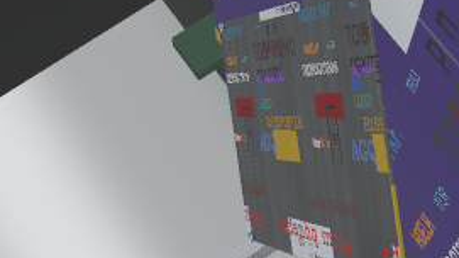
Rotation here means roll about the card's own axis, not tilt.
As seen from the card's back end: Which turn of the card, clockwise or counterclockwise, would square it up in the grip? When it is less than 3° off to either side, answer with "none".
clockwise
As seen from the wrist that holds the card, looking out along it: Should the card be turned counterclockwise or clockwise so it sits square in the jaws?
clockwise
